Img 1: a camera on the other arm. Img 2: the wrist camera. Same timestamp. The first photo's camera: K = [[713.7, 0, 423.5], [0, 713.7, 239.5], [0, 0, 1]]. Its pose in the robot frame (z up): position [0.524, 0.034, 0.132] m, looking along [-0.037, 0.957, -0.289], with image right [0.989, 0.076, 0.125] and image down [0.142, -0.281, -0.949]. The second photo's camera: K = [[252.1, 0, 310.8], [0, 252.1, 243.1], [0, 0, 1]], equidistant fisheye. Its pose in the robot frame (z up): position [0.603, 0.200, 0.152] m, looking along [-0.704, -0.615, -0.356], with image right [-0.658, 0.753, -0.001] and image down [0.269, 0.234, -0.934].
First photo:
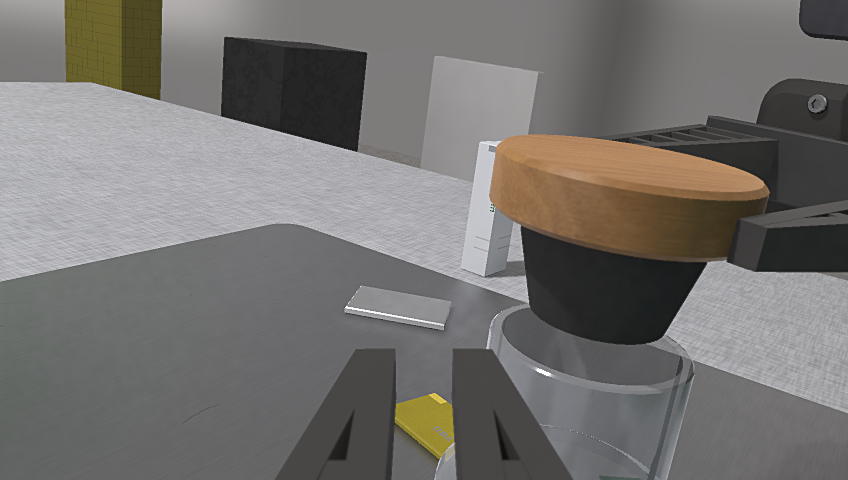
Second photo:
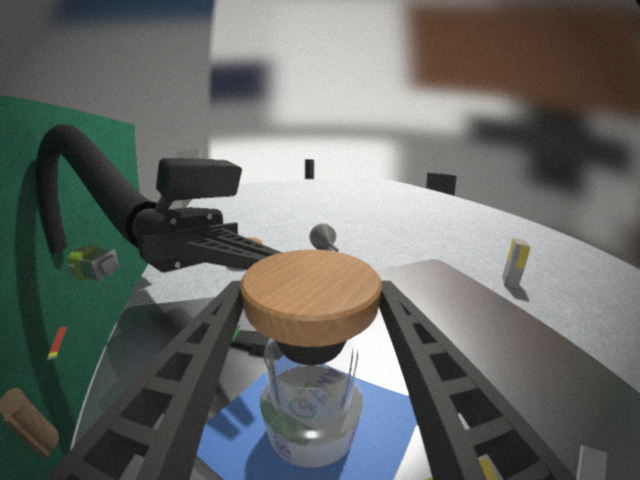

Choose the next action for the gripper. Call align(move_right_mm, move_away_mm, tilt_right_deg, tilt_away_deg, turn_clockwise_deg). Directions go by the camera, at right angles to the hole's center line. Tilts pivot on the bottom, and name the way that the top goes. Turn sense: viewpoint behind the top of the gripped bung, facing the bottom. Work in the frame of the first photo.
align(0.0, 0.0, 0, 0, 0)
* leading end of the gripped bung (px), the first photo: (596, 314)
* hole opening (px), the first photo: (590, 341)
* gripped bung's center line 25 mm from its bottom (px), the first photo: (624, 177)
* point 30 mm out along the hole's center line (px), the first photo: (624, 178)
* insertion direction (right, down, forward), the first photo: [-0.13, 0.95, 0.29]
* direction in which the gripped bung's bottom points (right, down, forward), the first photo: [-0.12, 0.95, 0.29]
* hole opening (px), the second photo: (311, 351)
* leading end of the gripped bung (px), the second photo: (311, 341)
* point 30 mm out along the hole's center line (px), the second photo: (311, 283)
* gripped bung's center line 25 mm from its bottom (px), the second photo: (311, 283)
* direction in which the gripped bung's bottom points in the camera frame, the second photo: [0.00, 0.94, 0.35]
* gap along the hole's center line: 5 mm
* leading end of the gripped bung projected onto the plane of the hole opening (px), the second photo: (311, 351)
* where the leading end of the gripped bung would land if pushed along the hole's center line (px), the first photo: (590, 341)
